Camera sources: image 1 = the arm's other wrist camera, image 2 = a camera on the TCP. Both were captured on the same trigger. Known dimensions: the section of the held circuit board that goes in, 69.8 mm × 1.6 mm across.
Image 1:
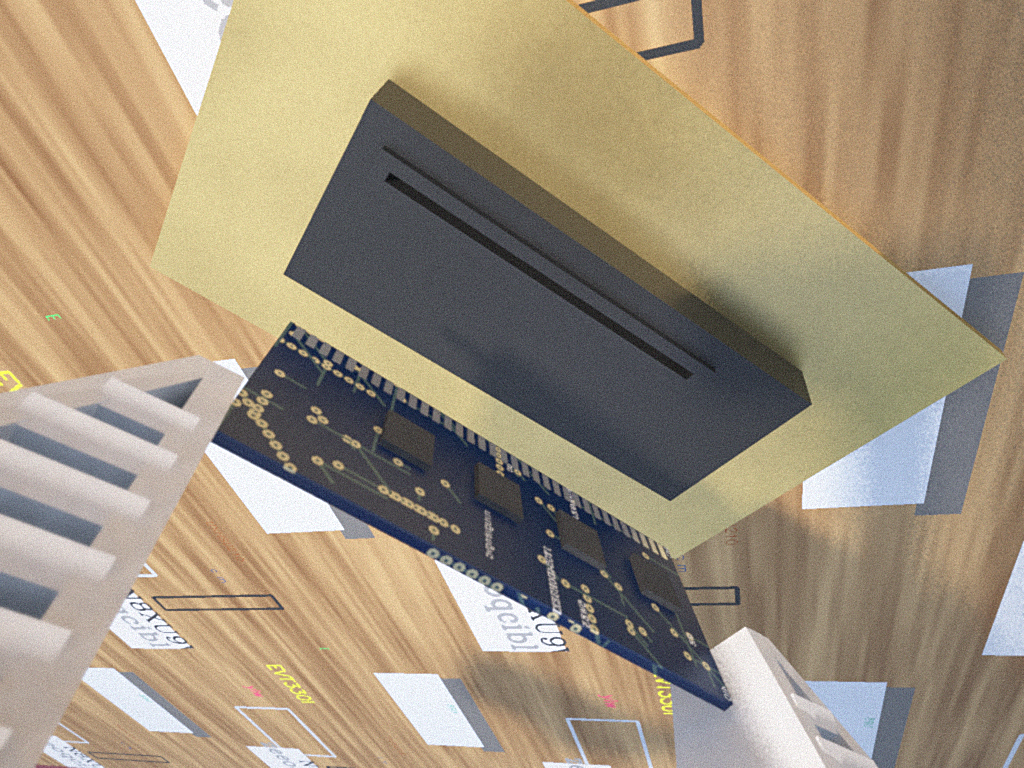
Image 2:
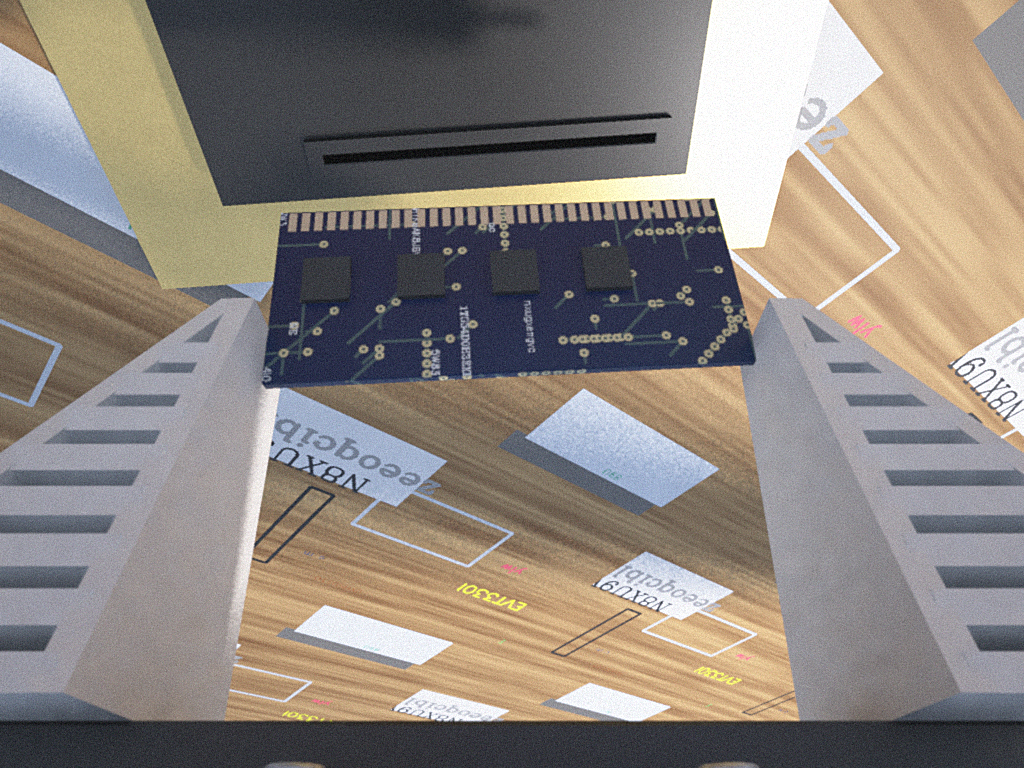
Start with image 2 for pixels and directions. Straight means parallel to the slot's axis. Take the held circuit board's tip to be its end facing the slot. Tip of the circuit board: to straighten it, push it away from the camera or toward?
Away
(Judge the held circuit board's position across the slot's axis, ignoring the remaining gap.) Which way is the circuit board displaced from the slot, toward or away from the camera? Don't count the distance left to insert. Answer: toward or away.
toward
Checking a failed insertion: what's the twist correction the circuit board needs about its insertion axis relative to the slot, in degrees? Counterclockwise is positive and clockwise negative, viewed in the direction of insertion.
2°
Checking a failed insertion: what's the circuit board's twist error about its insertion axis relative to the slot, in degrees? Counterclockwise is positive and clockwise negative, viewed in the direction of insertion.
-2°
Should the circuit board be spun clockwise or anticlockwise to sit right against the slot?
anticlockwise
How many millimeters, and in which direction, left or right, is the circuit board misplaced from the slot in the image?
1 mm, right
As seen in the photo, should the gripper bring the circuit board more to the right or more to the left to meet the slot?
It should bring it more to the left.
